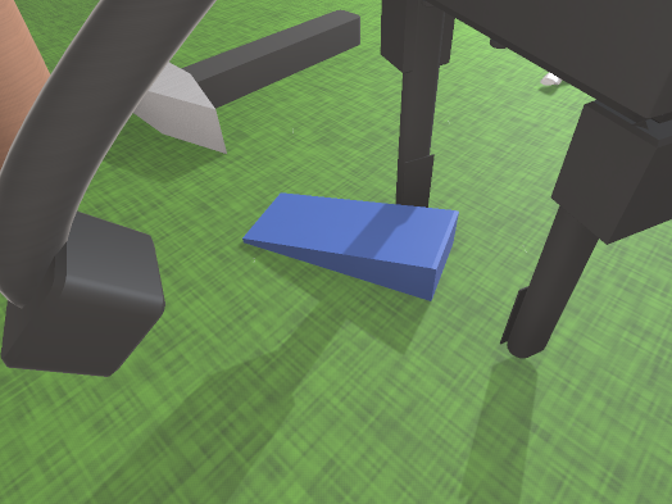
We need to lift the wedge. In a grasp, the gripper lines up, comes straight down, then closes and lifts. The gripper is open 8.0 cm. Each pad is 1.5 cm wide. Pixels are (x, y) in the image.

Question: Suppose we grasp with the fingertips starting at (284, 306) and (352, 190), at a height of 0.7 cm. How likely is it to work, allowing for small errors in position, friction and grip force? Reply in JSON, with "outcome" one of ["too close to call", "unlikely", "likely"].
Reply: {"outcome": "likely"}
